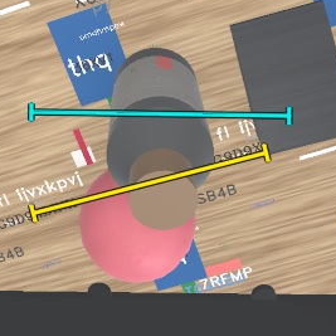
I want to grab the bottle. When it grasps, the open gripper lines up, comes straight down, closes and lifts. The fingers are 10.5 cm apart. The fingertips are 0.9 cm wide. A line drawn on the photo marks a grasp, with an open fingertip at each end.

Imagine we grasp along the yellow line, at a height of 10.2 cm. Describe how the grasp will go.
It's held firmly, and lifts cleanly.
